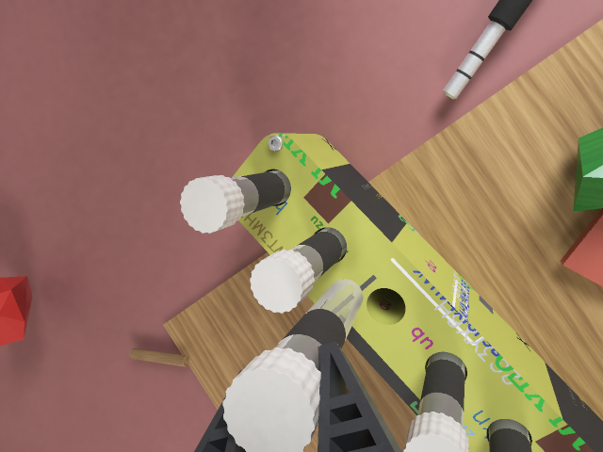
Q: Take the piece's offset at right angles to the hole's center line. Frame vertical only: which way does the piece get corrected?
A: Toward the bottom

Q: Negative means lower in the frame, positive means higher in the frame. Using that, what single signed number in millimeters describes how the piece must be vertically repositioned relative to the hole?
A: -5.5 mm

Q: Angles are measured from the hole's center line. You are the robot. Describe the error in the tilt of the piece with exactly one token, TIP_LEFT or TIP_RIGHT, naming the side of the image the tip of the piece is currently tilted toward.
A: TIP_LEFT

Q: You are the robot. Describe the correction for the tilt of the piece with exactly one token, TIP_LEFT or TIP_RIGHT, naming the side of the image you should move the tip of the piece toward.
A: TIP_RIGHT

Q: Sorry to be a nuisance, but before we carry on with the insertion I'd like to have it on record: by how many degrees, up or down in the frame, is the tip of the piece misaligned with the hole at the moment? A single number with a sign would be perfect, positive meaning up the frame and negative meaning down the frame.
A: -8°

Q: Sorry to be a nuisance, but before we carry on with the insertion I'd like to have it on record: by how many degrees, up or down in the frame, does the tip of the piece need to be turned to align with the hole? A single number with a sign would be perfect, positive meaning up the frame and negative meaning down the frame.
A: +8°

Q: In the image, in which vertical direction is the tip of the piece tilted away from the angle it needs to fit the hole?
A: Down

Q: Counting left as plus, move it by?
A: -13.2 mm

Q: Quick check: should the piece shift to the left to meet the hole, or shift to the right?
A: It should shift to the right.

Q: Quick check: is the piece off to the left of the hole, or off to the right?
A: It's off to the left.
